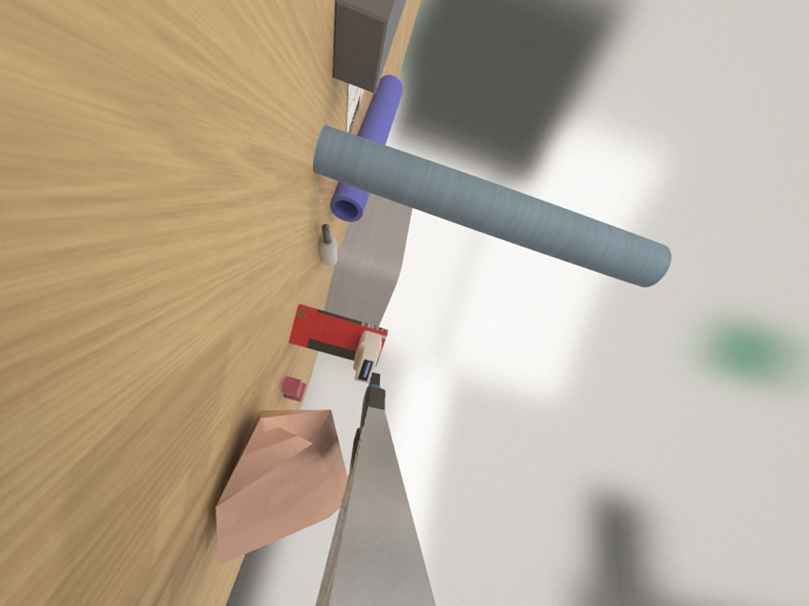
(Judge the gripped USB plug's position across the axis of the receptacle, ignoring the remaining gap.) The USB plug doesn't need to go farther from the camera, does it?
No, it doesn't.

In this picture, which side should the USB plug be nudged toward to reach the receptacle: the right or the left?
It should be nudged toward the left.

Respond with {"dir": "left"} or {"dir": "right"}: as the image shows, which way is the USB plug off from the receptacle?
{"dir": "right"}
